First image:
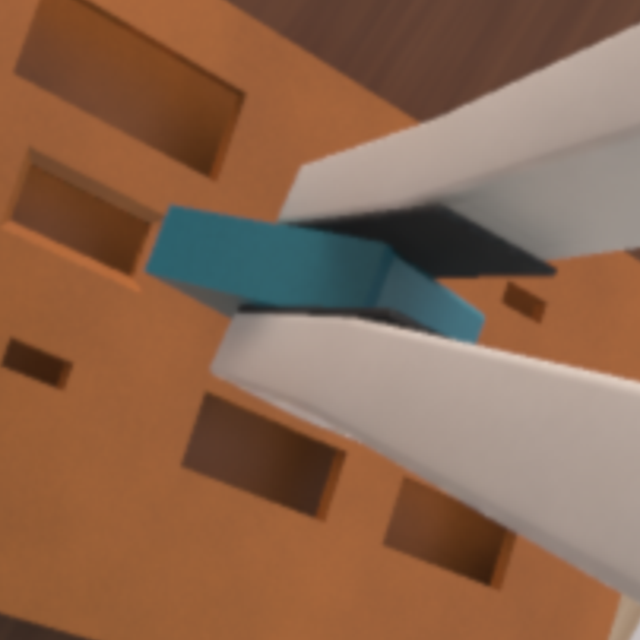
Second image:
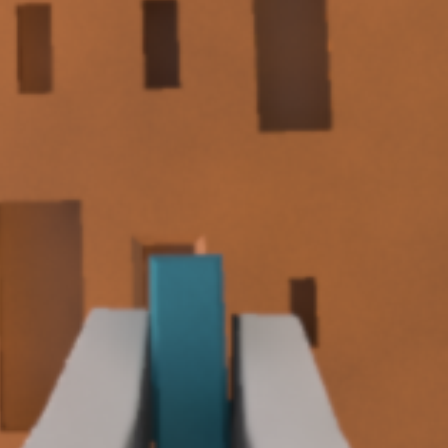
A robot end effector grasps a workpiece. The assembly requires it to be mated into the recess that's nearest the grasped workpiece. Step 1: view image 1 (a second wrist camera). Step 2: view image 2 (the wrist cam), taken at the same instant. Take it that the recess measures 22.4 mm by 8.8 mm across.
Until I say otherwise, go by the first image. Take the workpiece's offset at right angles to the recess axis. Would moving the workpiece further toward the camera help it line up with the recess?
No

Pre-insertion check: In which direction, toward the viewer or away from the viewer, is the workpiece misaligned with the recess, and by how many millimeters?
Toward the viewer, 3.4 mm

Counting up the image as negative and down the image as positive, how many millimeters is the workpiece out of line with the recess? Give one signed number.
+6.5 mm

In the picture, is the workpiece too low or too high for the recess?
It's too low in the picture.

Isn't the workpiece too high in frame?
No

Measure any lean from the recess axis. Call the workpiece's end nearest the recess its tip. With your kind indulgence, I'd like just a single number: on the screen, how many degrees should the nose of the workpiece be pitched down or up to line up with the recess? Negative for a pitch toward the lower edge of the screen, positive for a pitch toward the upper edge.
-10°

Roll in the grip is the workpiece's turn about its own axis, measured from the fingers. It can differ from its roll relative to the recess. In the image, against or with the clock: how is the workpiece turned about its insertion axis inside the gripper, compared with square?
against the clock

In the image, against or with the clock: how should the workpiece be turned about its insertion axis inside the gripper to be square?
with the clock

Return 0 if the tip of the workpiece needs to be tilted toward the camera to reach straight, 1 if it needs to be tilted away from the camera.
1
